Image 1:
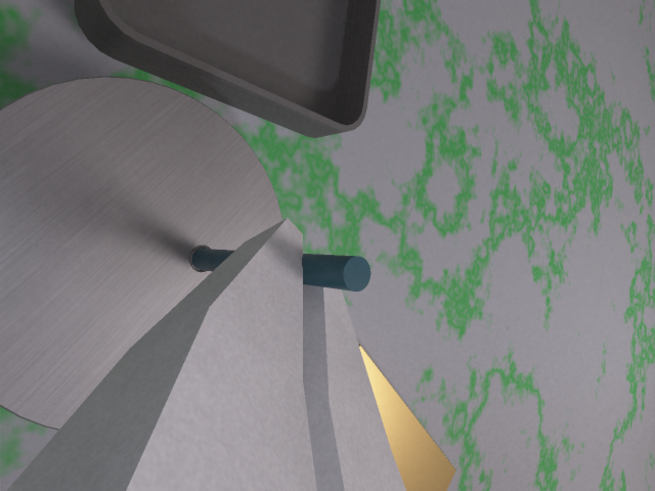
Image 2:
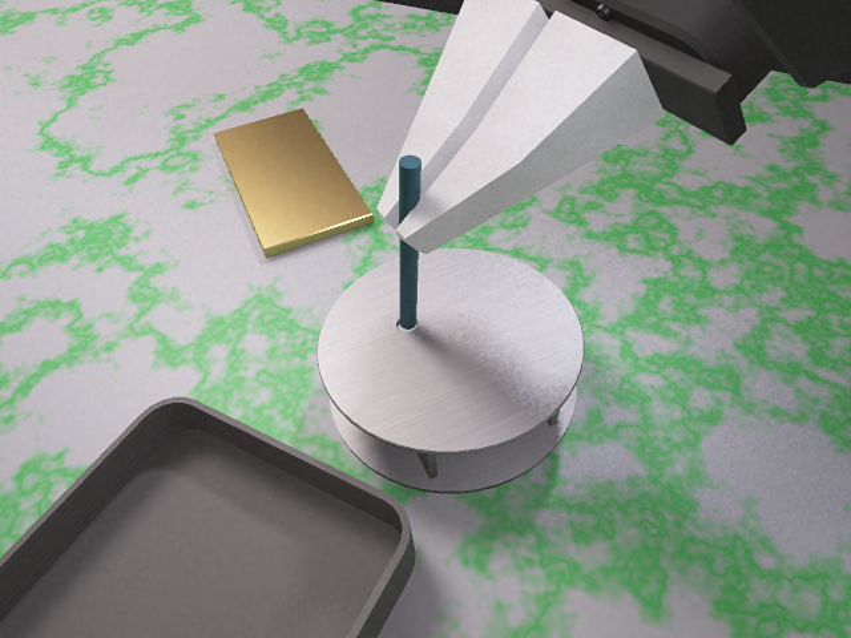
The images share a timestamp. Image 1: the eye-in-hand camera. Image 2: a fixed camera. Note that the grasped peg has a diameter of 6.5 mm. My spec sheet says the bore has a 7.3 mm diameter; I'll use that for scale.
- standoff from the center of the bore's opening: 0.5 mm
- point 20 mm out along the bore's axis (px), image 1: (237, 261)
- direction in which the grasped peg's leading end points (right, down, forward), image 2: [-0.03, 0.64, 0.77]
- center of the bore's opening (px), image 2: (407, 323)
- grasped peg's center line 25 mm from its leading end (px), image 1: (238, 262)
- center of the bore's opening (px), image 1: (202, 258)
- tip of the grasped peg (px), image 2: (408, 322)
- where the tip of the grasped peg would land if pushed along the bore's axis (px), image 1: (201, 259)

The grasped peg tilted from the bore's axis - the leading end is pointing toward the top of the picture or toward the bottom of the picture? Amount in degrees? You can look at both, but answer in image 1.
0 degrees

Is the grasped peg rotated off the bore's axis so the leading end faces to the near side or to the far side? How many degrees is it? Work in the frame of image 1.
far side, 6 degrees

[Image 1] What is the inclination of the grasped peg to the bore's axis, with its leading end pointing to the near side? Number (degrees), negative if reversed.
-6
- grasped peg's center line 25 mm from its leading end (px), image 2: (408, 277)
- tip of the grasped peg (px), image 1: (202, 259)
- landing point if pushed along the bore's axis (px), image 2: (408, 323)

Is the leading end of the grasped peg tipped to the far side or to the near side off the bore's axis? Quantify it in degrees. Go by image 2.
far side, 3 degrees

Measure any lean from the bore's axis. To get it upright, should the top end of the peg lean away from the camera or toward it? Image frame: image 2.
away
